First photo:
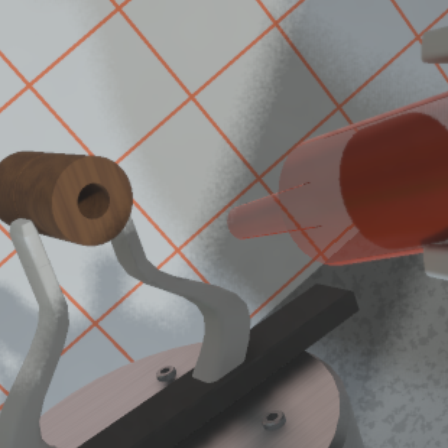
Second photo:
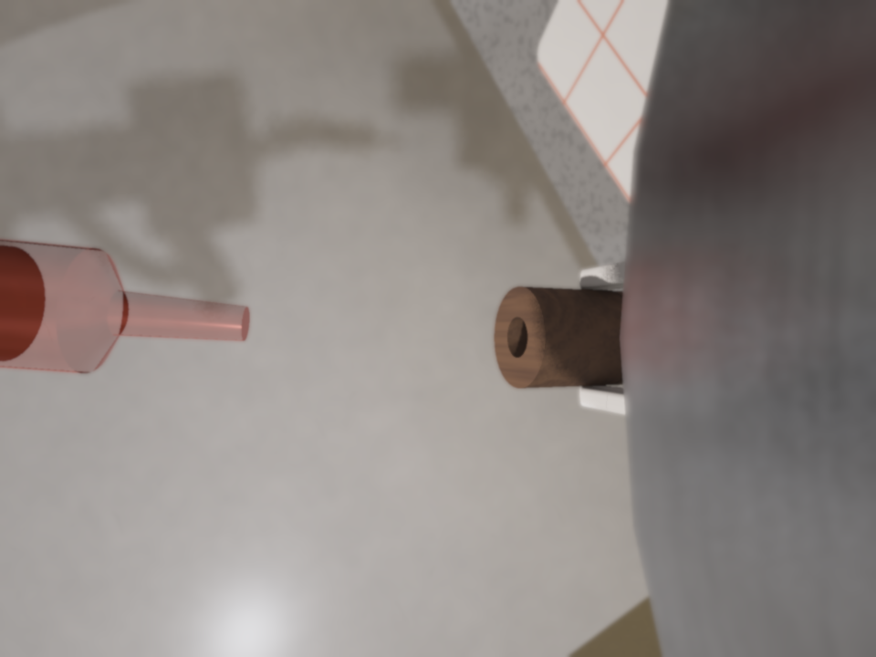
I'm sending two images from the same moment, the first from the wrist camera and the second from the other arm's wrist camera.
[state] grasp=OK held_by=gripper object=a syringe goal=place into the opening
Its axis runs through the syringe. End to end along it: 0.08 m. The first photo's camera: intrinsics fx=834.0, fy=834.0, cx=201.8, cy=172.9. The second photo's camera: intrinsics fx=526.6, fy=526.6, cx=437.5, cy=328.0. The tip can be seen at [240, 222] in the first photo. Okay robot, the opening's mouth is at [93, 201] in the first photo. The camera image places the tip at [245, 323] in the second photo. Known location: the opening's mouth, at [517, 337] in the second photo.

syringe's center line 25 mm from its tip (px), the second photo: [40, 306]
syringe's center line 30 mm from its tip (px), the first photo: [396, 184]
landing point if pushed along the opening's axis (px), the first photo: [102, 200]
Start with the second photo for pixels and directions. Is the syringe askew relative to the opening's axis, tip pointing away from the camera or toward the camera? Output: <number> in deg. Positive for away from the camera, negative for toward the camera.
-13
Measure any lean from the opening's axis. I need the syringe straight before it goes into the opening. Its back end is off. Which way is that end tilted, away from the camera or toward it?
Away from the camera.
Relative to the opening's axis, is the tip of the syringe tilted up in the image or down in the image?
down
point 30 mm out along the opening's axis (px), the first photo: [186, 216]
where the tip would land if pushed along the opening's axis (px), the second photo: [519, 327]
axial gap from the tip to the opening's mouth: 41.1 mm
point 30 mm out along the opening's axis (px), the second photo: [329, 336]
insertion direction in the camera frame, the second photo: [0.93, 0.01, 0.36]
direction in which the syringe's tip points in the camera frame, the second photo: [0.99, 0.09, 0.13]
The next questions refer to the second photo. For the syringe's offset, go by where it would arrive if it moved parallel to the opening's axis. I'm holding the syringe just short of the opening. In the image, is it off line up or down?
up
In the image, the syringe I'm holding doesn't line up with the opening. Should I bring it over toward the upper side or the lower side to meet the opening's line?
lower
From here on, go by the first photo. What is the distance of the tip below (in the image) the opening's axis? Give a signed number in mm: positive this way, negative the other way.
-0.4
